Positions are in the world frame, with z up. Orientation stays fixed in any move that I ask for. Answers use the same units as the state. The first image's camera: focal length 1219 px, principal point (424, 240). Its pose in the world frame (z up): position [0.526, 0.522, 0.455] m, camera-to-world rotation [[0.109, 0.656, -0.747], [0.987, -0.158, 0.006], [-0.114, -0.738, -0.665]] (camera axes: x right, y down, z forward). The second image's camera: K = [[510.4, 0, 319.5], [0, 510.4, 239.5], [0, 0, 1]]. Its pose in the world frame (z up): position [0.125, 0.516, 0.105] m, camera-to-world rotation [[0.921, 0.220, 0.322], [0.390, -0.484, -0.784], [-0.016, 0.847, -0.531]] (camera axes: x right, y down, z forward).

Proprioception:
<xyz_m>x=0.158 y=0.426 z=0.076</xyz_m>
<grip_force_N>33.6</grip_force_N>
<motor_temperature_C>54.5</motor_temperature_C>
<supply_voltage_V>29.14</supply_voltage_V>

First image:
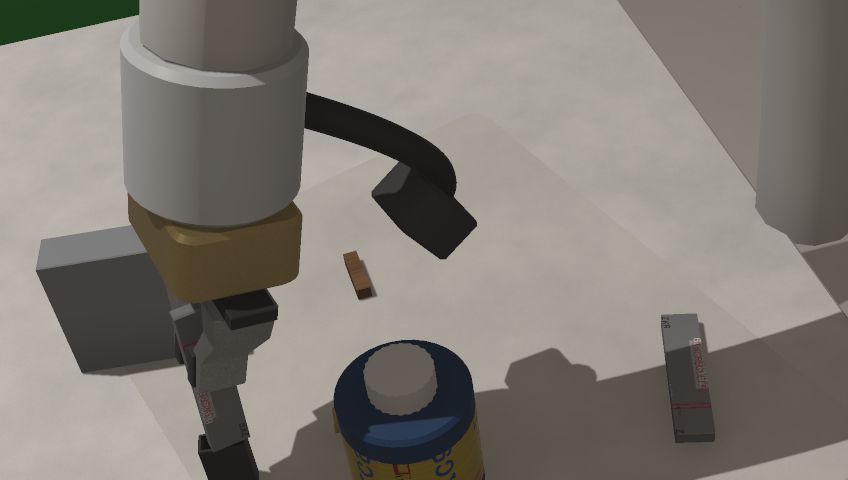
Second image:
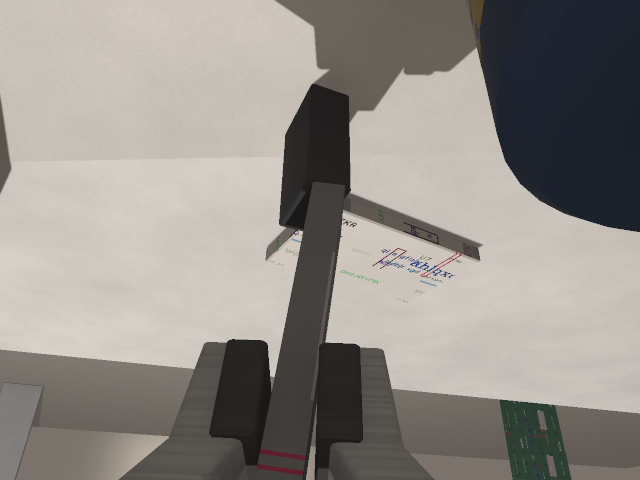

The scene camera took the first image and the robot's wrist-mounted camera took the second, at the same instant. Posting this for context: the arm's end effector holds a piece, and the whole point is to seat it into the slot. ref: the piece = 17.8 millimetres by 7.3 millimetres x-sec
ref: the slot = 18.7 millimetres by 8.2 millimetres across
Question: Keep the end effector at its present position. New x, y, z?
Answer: x=0.158 y=0.426 z=0.076
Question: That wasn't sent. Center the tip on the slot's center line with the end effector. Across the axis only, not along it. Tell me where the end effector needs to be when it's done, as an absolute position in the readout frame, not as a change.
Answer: x=0.156 y=0.422 z=0.076
